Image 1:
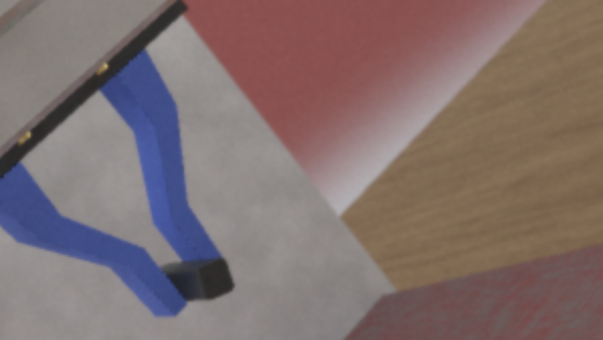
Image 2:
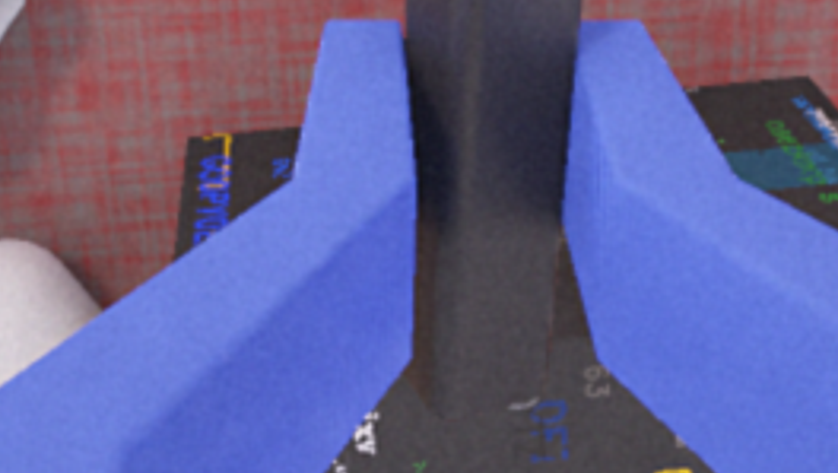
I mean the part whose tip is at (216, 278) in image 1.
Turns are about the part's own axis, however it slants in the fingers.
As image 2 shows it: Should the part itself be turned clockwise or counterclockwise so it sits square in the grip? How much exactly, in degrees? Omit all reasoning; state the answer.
22° clockwise

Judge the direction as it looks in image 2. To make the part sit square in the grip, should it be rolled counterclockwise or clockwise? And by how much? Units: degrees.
22° clockwise

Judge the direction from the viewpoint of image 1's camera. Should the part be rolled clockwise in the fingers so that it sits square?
no

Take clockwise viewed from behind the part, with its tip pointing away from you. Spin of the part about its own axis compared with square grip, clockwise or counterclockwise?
counterclockwise
